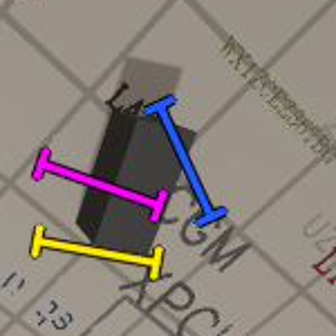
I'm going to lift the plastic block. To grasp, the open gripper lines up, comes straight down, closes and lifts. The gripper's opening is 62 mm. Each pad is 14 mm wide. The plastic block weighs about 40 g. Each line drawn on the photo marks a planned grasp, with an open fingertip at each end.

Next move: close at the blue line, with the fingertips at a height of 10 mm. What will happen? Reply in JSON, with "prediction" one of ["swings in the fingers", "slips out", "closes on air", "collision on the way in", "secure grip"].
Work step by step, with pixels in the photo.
Open fingertips: [159, 105] and [210, 216]
Way in: clear.
The fingers overlap it by 20 mm from their tips.
They meet a corner or a slope.
That's too steep for friction to hold.
Answer: {"prediction": "slips out"}
